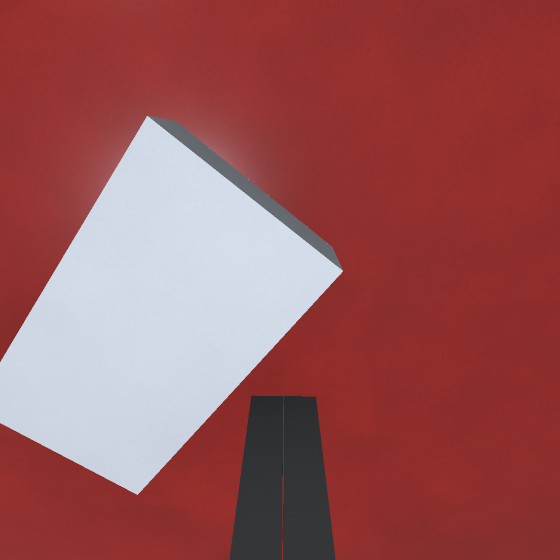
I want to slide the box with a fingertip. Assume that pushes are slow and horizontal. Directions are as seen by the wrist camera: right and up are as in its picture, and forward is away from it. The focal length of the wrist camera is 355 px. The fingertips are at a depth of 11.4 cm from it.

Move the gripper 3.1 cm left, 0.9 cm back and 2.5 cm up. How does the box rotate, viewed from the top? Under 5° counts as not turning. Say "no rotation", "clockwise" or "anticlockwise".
no rotation

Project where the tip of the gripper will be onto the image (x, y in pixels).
[179, 349]

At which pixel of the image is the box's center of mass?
[155, 326]

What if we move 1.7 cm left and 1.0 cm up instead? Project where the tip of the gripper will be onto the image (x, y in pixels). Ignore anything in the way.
[229, 388]
